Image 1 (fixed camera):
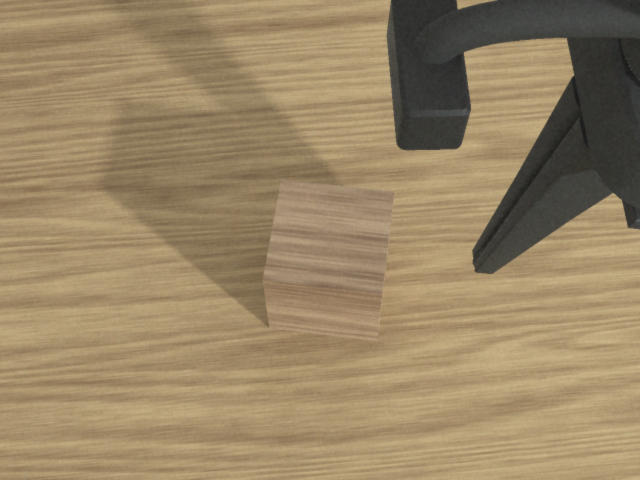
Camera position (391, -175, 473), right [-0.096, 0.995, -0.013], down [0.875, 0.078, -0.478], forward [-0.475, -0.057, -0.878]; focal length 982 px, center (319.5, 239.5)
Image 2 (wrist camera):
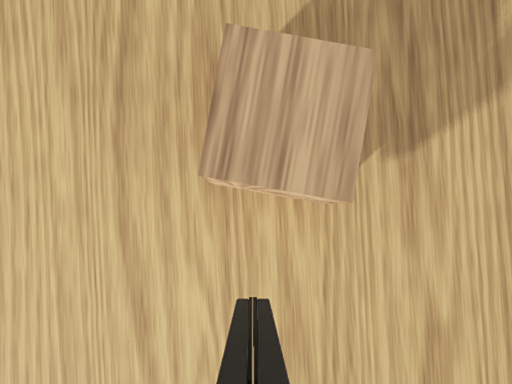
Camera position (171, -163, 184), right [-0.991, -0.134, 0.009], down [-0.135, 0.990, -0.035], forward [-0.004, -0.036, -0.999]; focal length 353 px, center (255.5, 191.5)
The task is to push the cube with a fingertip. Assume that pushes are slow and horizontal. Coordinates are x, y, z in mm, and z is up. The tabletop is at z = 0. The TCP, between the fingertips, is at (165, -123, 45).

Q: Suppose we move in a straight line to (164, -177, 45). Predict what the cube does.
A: It slides along with almost no turn.
